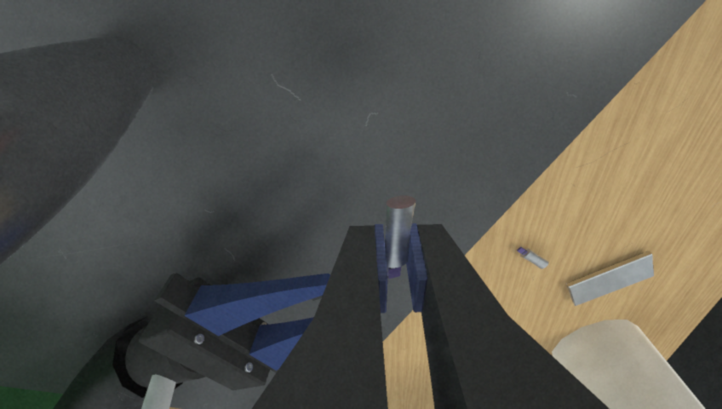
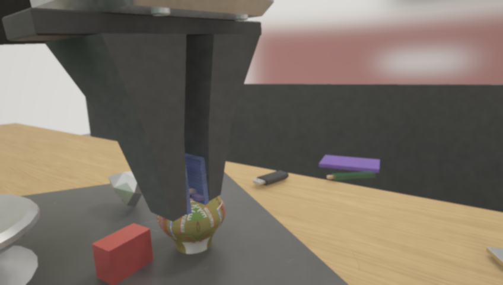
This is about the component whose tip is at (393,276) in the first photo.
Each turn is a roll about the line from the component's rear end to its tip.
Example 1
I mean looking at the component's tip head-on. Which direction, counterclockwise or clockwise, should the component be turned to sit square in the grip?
counterclockwise

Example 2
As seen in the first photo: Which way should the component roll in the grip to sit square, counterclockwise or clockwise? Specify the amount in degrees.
17° clockwise

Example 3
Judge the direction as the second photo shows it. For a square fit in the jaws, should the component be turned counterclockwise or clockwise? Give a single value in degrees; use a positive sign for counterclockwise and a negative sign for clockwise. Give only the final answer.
17

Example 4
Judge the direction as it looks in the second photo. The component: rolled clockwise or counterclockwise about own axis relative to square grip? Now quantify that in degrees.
17° clockwise
